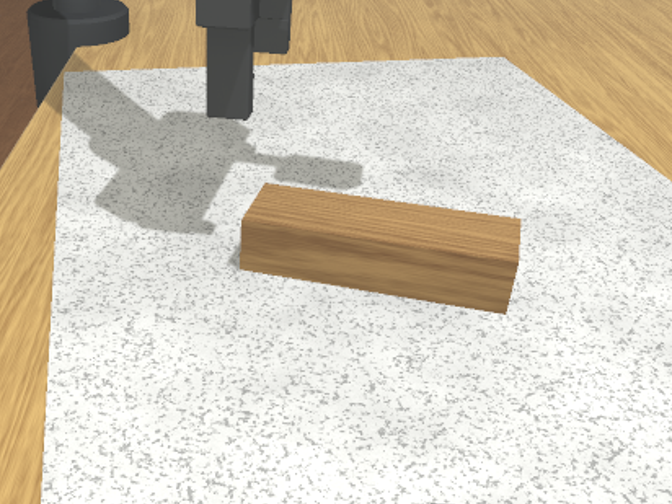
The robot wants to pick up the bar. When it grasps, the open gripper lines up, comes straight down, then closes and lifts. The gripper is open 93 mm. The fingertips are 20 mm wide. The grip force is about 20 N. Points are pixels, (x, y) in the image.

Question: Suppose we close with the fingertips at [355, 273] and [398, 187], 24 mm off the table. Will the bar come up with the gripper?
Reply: Yes
